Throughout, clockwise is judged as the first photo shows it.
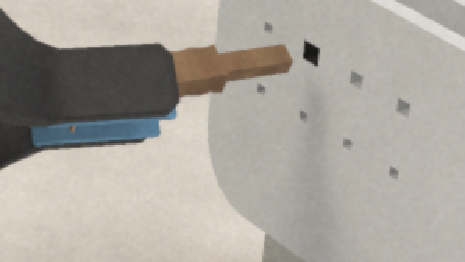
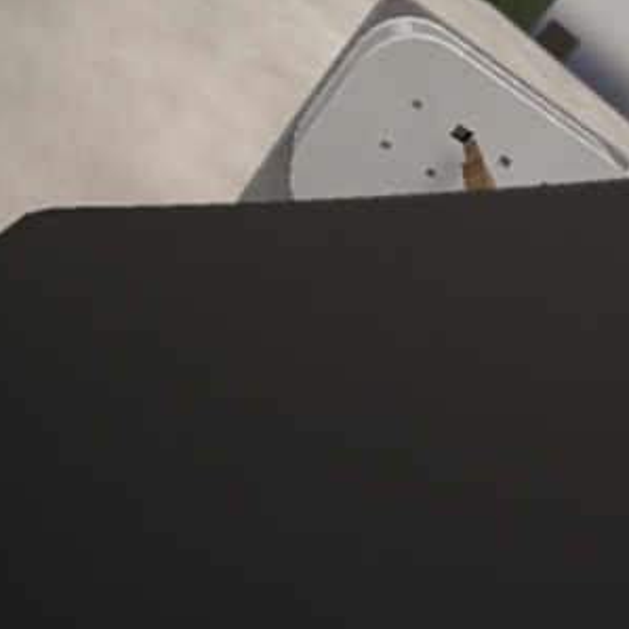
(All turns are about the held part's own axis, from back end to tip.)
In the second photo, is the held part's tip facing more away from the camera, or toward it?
Away
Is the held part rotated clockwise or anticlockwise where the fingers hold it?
Anticlockwise
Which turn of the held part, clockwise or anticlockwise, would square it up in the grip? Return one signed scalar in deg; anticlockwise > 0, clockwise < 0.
-20.3
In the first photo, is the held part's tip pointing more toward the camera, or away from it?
Away
